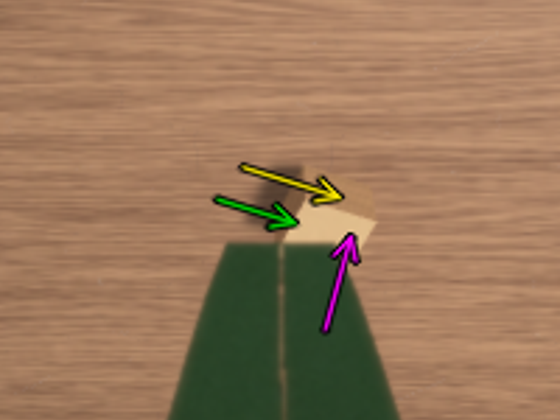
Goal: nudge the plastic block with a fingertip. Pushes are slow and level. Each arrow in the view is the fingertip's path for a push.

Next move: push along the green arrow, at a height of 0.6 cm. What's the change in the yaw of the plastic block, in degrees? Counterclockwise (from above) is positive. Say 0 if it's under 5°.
23
